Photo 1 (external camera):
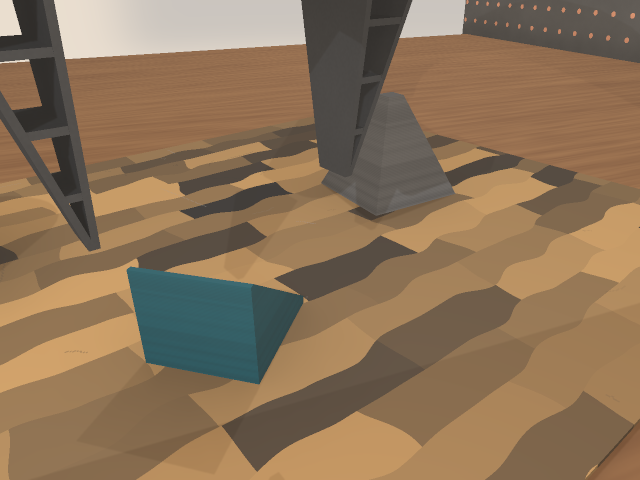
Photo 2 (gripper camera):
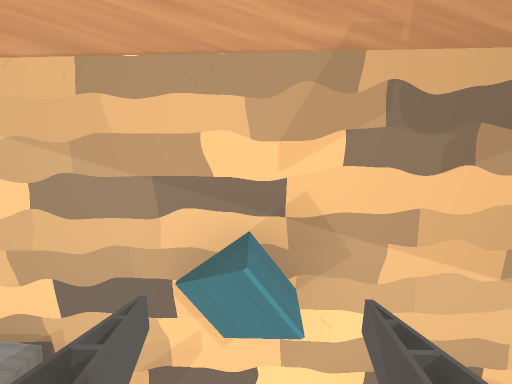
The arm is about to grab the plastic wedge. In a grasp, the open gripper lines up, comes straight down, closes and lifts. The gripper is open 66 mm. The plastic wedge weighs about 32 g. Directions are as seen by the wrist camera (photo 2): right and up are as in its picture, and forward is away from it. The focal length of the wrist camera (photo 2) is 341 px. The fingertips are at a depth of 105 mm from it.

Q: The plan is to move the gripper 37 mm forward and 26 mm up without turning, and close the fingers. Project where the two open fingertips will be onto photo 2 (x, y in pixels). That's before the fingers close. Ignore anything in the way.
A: (175, 217) and (334, 219)

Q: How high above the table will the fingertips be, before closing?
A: 18 mm

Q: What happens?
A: The fingers miss it, and close on air.
